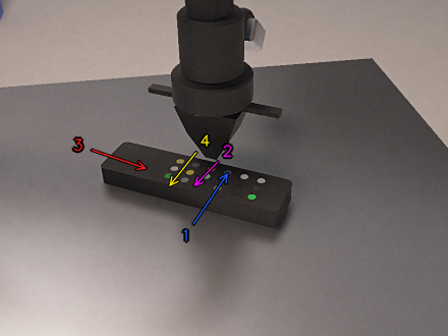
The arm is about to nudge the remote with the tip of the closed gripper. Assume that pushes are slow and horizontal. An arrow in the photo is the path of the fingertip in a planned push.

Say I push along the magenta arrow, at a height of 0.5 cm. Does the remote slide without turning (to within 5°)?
Yes
